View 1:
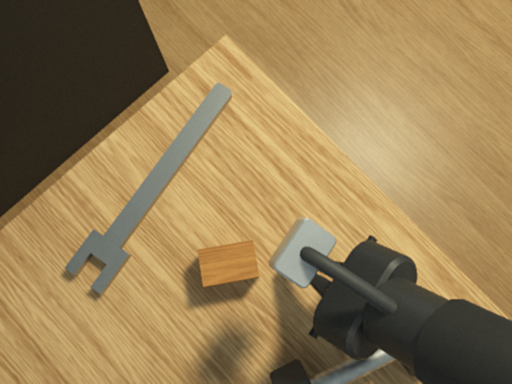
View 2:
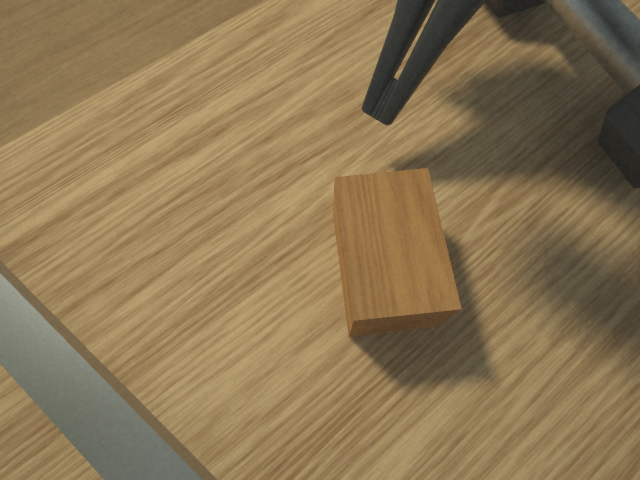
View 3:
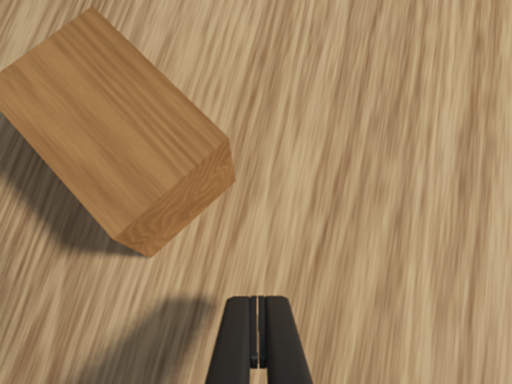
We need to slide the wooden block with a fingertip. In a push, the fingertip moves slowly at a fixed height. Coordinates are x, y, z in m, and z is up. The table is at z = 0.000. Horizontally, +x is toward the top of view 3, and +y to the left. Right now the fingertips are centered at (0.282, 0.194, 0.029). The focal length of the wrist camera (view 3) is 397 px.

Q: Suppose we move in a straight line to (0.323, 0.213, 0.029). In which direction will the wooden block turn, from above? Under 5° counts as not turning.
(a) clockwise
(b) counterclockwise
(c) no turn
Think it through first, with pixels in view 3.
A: The push goes from (257, 300) to (195, 161).
In view 3, it goes mostly up.
The center of mass is at (123, 139). Projected to the push's height, it's at (113, 127).
The push's line passes right of the center of mass.
Pushing up, right of the center of mass, turns it counterclockwise.
Answer: b
